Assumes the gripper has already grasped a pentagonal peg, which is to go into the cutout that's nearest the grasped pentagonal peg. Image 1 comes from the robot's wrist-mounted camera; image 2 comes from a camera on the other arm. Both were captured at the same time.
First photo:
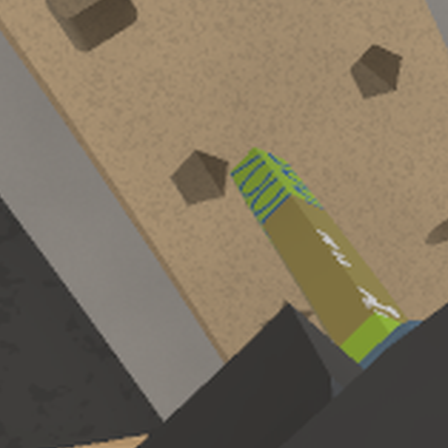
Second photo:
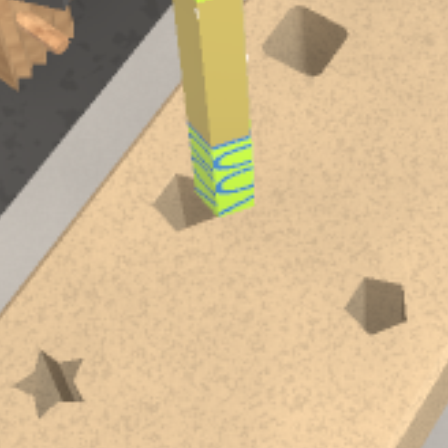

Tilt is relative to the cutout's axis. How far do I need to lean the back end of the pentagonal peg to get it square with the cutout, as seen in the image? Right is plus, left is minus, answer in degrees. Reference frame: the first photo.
2°
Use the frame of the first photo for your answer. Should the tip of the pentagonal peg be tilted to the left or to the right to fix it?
The tip should be tilted to the left.
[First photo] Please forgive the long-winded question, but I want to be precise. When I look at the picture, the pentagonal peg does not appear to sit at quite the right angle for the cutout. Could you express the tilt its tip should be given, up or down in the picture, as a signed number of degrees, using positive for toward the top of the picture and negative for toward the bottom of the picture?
+2°
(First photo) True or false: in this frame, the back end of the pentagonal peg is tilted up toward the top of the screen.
True
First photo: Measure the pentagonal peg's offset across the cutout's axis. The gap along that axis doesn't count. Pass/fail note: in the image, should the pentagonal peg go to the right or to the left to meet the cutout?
To the left
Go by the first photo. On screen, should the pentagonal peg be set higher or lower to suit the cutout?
lower
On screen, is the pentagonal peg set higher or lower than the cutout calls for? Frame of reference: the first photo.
higher
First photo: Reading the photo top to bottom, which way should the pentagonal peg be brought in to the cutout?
Toward the bottom
